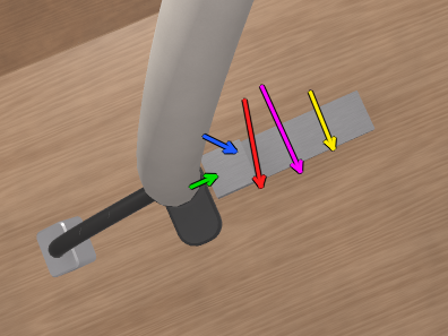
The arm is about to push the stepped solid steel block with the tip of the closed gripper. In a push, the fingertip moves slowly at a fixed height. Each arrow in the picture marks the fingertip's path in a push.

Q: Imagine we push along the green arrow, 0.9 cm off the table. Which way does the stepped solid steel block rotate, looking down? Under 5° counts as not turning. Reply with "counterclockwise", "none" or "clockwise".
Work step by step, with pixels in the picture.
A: The push goes from [191, 186] to [215, 176].
In the picture, it goes mostly right.
The center of mass is at [267, 153].
The push's line passes through the center of mass.
Pushing right, through the center of mass, slides it with almost no turn.
Answer: none
